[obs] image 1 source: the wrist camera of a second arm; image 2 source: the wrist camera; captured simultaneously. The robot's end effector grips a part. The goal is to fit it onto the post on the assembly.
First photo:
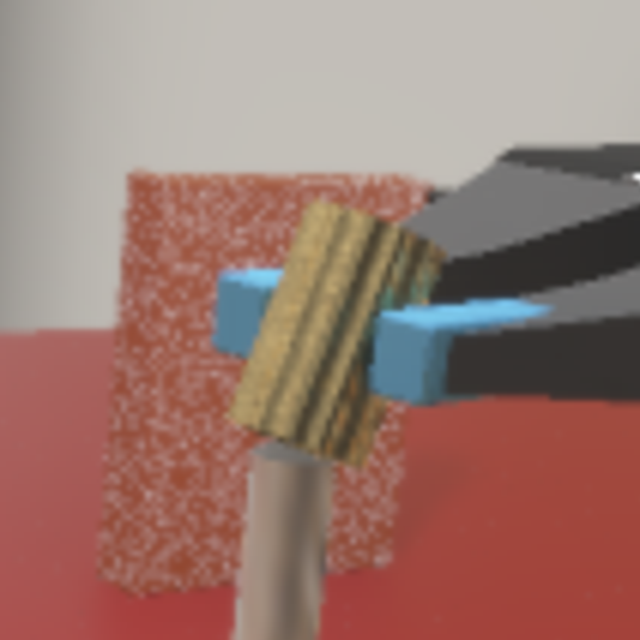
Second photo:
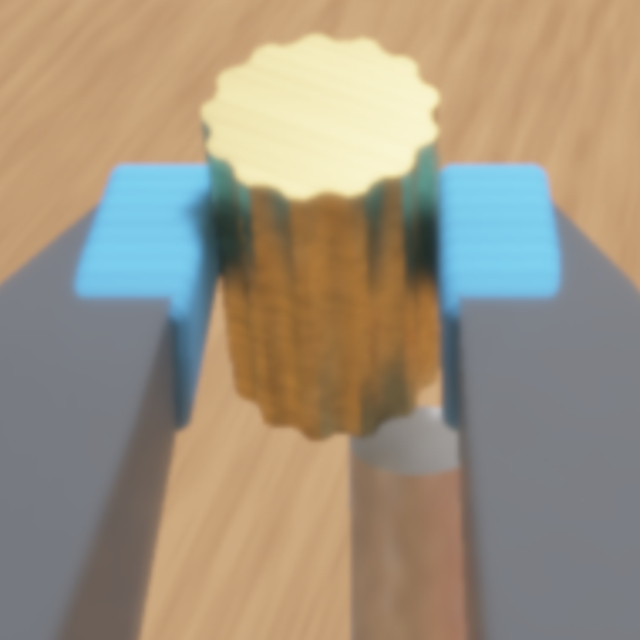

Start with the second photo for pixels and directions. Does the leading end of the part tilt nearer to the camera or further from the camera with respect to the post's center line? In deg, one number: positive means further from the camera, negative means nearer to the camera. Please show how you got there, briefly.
If it were straight, the part would be seen about 62° from end-on
It's seen about 40° from end-on
Its back end leans 62 - 40 = 22° nearer to the camera, so its leading end points further from the camera
Answer: 22
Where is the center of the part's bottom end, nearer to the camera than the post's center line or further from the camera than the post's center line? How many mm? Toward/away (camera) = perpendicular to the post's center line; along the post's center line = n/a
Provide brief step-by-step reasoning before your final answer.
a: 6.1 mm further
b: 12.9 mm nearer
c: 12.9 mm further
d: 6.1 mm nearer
The second photo: leading end at (335, 356), post at (415, 439)
The first photo: leading end at (295, 445), post at (294, 453)
Let g be the gap along the axis, d the offset away from the second photo's camera, and s the offset to the right in the second photo
s ≈ -5.3 mm
In the second photo it looks 5.5 mm out along the axis: 0.86 g + 0.51 d + 0.01 s = 5.5
In the first photo it looks 0.9 mm out along the axis: 0.97 g - 0.17 d + 0.15 s = 0.9
Solving: g = 2.8 mm, d = 6.1 mm
Answer: a
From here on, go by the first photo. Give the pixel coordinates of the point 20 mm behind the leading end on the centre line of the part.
(368, 253)
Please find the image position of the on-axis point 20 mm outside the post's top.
(314, 258)
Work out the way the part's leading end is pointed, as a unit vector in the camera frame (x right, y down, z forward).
[-0.35, 0.93, 0.03]
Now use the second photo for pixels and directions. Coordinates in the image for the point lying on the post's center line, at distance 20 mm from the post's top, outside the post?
(415, 156)
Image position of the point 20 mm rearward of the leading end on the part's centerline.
(322, 143)
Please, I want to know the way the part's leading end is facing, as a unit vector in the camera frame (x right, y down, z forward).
[0.02, 0.76, 0.65]
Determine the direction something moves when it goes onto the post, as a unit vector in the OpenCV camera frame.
[0.00, 0.95, 0.32]
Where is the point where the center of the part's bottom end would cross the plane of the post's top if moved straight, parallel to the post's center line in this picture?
(335, 393)
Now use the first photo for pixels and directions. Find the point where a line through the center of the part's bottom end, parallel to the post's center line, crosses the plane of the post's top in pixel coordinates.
(292, 472)
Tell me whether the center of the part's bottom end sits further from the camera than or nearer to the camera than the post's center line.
Nearer
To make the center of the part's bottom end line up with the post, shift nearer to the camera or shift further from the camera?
Further
